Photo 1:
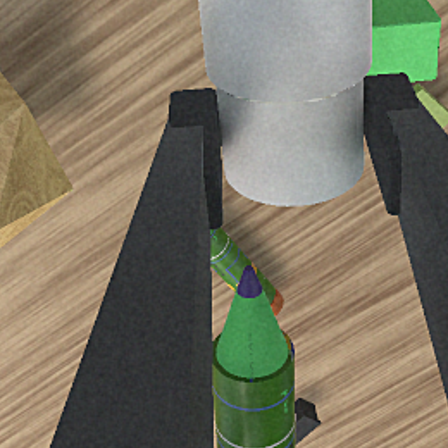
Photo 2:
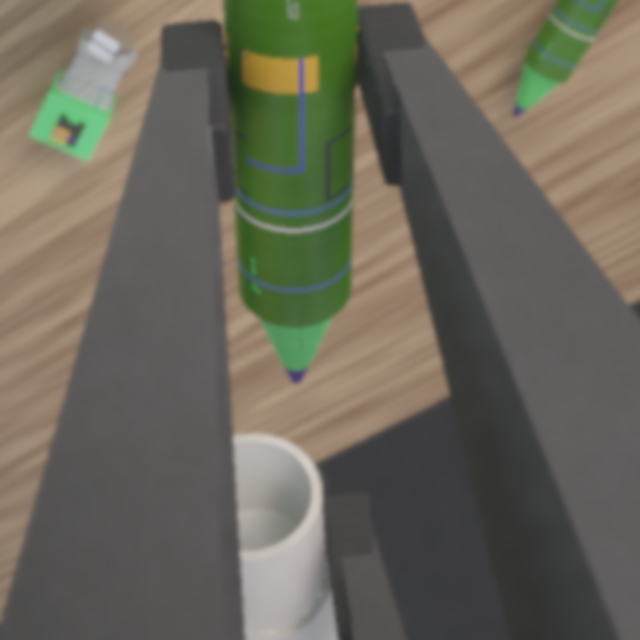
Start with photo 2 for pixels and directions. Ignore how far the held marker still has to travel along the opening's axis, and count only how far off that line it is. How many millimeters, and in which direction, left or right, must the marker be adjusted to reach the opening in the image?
10.4 mm, left

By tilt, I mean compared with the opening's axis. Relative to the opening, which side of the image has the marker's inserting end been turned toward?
Left

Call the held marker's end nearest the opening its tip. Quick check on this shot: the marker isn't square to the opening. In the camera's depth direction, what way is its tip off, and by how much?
Away from the camera, 2°

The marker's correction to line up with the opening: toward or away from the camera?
Toward

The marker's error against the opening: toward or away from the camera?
Away

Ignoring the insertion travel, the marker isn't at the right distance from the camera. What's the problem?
It's too far from the camera.
